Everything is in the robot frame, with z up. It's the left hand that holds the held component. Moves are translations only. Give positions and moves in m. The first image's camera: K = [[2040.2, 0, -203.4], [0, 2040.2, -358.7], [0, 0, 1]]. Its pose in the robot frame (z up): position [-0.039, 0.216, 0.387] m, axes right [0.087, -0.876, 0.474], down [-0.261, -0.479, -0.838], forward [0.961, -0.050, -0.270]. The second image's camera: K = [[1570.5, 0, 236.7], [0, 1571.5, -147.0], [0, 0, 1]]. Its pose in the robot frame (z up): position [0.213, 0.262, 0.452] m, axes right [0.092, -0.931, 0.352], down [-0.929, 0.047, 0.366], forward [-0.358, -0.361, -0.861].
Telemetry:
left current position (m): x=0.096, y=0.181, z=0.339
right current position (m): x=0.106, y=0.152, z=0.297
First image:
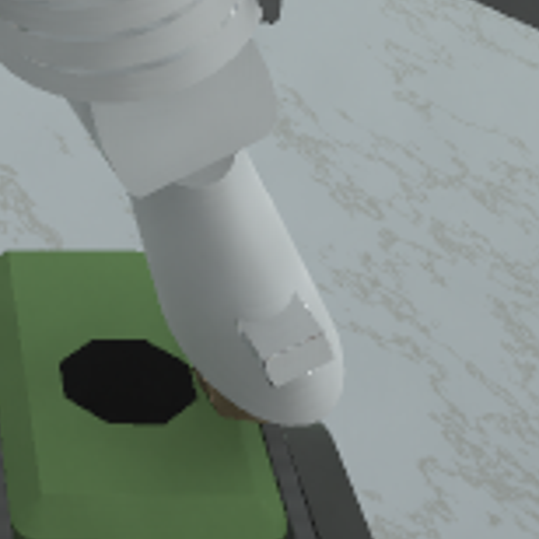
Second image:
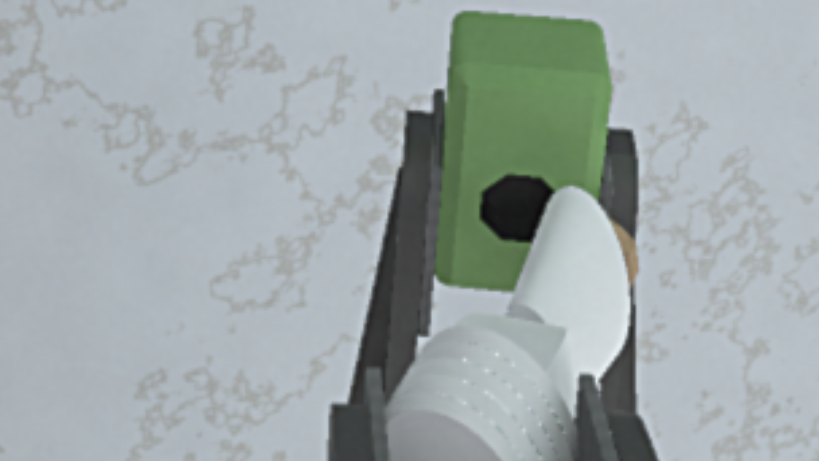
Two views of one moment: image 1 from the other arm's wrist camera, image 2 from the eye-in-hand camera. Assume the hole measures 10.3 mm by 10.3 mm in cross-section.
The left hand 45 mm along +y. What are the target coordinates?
x=0.096, y=0.226, z=0.339
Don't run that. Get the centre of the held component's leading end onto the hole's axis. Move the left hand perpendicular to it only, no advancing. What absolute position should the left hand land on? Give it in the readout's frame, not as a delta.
x=0.098, y=0.190, z=0.334
